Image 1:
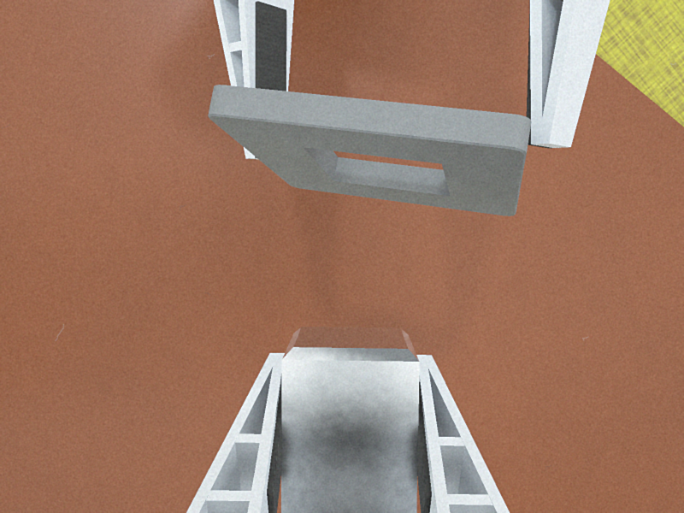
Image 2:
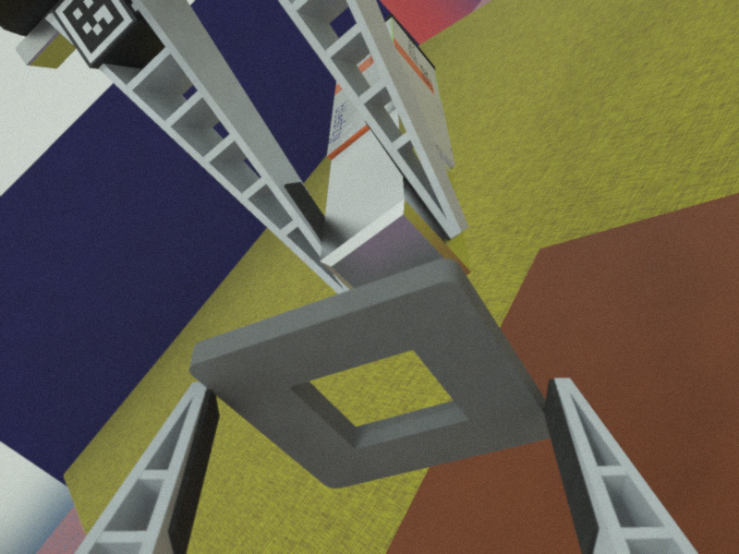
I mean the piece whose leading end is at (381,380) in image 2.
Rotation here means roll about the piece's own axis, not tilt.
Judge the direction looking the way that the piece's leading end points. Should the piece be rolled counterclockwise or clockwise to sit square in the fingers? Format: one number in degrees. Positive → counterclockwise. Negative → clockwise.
-27
